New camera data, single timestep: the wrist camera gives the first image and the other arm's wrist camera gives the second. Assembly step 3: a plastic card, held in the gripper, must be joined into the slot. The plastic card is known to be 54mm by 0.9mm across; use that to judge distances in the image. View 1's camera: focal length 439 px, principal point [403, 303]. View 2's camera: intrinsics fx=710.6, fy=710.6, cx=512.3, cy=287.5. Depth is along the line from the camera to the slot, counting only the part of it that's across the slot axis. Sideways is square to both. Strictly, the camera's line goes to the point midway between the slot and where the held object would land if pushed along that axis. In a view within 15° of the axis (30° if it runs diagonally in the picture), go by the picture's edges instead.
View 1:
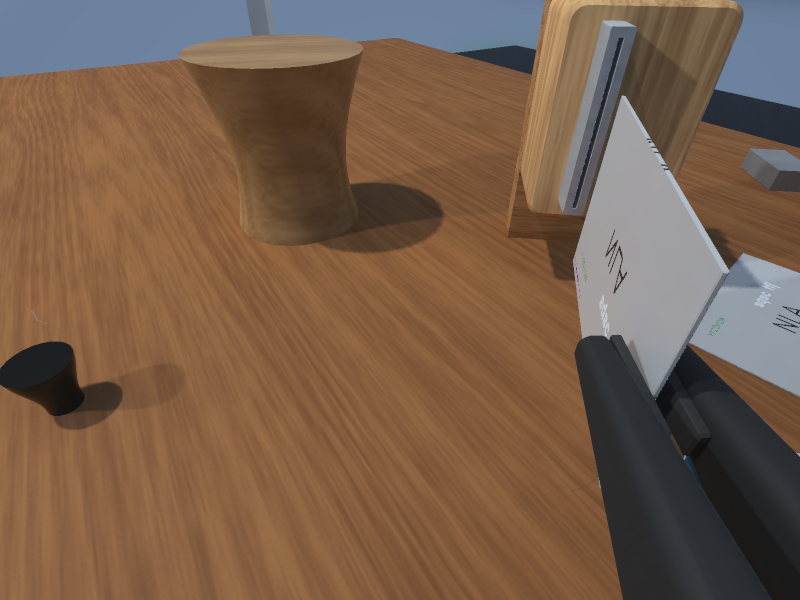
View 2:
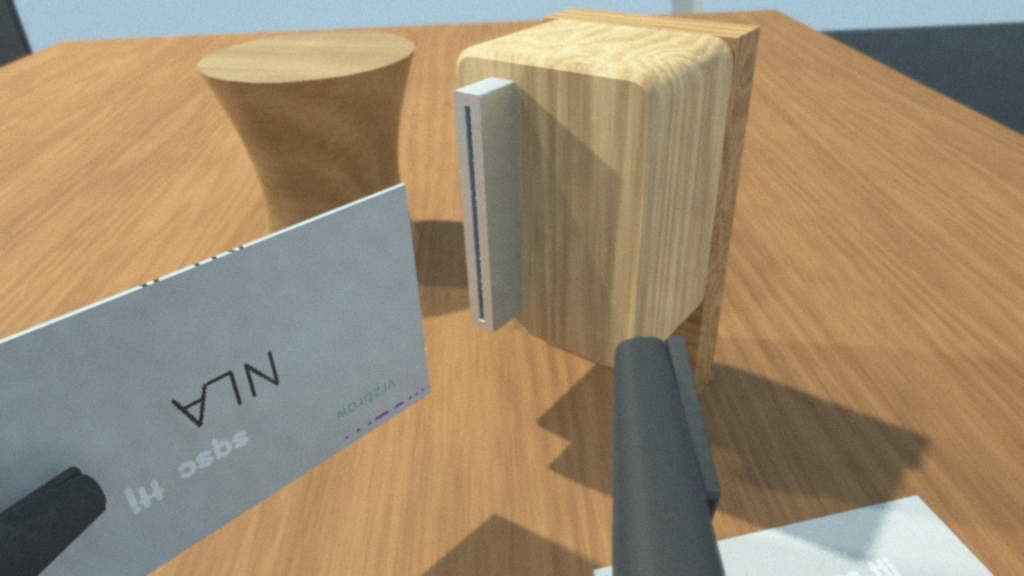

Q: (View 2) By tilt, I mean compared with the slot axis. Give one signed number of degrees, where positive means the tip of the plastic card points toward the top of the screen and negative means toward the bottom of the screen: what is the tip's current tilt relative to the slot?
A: -4
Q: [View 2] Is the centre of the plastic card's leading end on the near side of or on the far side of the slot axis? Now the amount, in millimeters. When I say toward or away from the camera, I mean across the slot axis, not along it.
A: 7 mm to the far side
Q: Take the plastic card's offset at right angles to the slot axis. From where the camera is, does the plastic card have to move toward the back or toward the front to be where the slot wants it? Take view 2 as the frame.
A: front
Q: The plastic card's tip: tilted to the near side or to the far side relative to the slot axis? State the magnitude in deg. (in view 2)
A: 5° to the near side
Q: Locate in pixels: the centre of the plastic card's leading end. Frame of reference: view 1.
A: [595, 188]
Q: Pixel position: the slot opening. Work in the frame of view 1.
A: [595, 133]
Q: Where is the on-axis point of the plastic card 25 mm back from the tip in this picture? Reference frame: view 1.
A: [605, 227]
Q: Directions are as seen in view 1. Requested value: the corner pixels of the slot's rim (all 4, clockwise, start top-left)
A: [618, 42], [622, 42], [576, 205], [573, 205]
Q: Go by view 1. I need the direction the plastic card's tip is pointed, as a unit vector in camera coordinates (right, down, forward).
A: [0.23, -0.62, 0.75]
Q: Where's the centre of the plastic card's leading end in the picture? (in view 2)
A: [418, 297]
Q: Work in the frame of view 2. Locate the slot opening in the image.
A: [475, 222]
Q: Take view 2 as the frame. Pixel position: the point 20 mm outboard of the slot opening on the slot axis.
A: [414, 257]
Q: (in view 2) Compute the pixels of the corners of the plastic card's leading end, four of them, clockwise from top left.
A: [403, 189], [406, 190], [430, 388], [428, 386]
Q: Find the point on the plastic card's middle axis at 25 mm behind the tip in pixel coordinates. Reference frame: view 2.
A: [322, 347]
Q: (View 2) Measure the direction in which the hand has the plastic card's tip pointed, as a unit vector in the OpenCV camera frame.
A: [0.69, -0.40, 0.61]
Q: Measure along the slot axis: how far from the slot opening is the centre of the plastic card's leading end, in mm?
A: 20 mm
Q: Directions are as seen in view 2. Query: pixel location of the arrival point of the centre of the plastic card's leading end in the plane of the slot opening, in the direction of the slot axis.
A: [474, 261]
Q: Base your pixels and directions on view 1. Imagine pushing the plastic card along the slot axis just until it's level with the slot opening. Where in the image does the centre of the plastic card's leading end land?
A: [583, 164]
